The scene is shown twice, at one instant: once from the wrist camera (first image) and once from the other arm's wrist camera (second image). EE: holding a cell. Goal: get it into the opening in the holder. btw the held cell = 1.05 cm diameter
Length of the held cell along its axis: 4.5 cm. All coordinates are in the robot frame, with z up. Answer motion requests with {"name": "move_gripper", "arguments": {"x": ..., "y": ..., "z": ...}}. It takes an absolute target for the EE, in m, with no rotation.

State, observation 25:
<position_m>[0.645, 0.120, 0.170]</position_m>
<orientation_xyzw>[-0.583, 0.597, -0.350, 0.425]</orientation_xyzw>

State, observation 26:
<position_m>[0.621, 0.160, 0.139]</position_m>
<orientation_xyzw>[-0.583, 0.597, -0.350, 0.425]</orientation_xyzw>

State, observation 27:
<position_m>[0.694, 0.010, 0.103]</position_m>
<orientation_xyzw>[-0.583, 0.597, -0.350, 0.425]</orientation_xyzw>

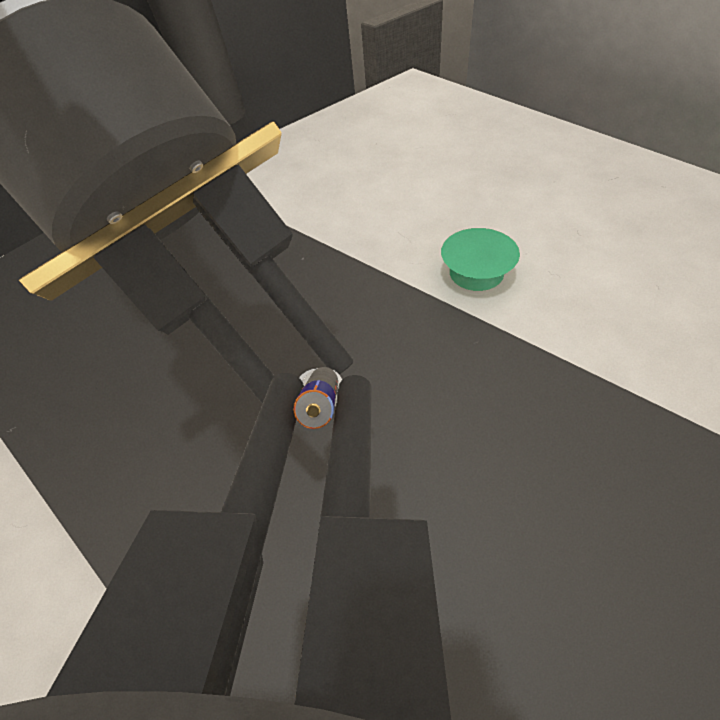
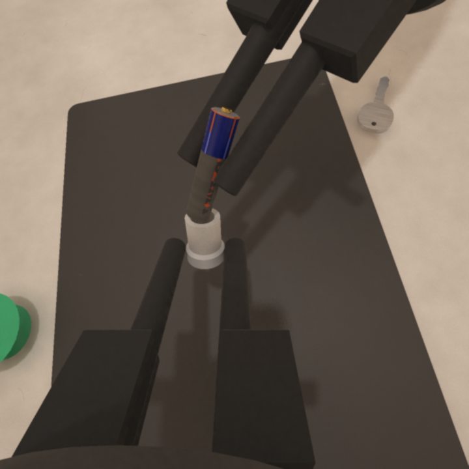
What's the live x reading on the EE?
0.694 m
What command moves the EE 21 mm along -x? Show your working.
Now at [0.694, 0.010, 0.103]
Move by [-0.021, 0.000, 0.000]
x: 0.694 - 0.021 = 0.673
y: 0.010 + 0.000 = 0.010
z: 0.103 + 0.000 = 0.103
Answer: {"name": "move_gripper", "arguments": {"x": 0.673, "y": 0.010, "z": 0.103}}
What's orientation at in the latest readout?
[-0.583, 0.597, -0.350, 0.425]
